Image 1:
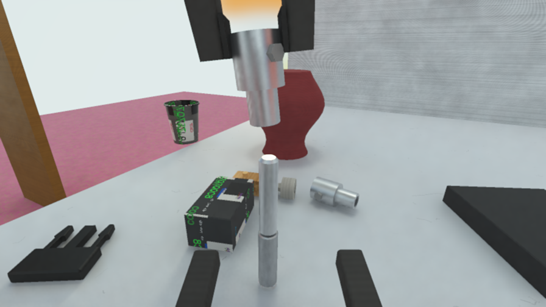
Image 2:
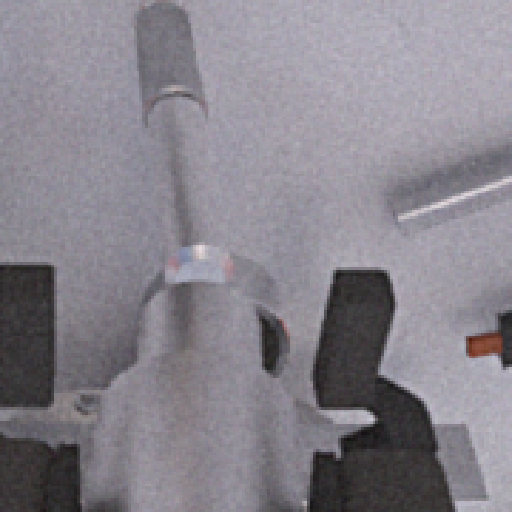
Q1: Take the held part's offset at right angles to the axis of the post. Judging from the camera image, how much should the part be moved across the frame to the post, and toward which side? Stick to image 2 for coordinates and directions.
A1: 0.9 mm toward the right
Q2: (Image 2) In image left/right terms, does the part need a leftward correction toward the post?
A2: No
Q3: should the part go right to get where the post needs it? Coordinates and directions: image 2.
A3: yes
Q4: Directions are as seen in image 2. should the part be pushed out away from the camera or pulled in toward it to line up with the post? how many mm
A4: pushed out away from the camera, 4.9 mm
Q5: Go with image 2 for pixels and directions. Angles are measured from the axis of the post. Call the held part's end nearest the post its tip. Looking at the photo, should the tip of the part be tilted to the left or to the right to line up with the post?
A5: To the left.
